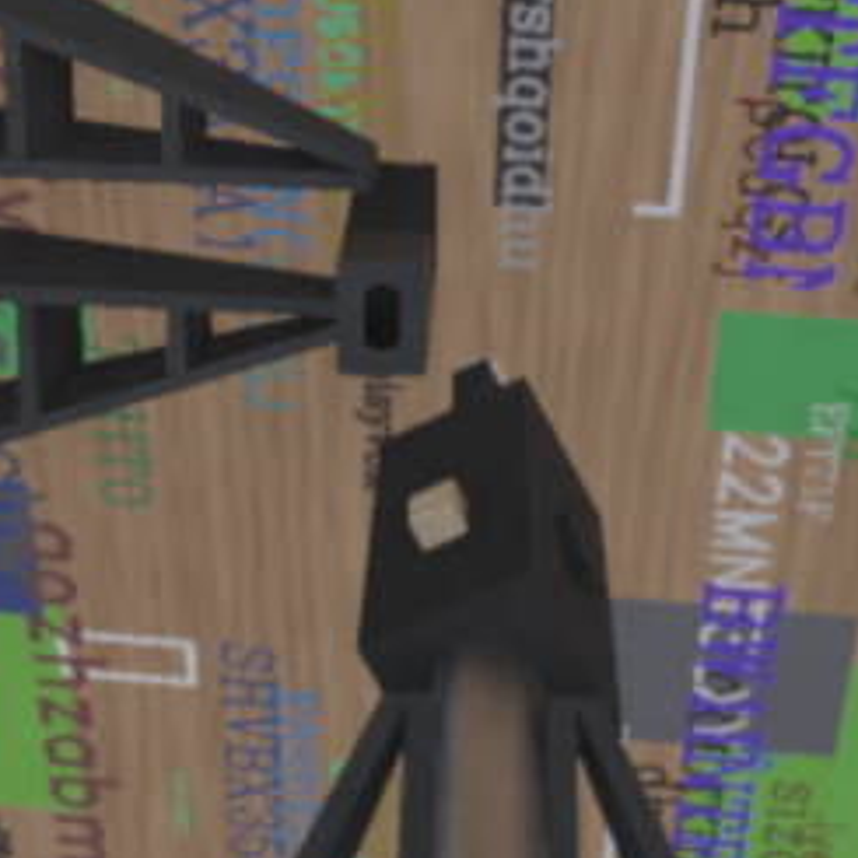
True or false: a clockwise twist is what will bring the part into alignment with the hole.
True
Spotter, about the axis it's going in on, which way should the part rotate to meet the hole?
Clockwise
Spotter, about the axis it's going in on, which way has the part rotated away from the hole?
Counterclockwise
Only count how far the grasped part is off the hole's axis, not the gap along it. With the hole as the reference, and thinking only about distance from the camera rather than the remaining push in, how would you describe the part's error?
Further from the camera than the target
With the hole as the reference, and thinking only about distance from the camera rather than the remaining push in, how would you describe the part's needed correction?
Closer to the camera
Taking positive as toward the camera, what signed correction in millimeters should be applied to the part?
+2.7 mm
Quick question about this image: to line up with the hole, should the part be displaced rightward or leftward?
It should be displaced leftward.
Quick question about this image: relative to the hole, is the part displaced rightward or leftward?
It's displaced rightward.
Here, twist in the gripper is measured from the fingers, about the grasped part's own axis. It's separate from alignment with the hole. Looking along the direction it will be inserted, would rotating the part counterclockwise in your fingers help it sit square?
No
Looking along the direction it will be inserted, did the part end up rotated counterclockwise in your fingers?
Yes
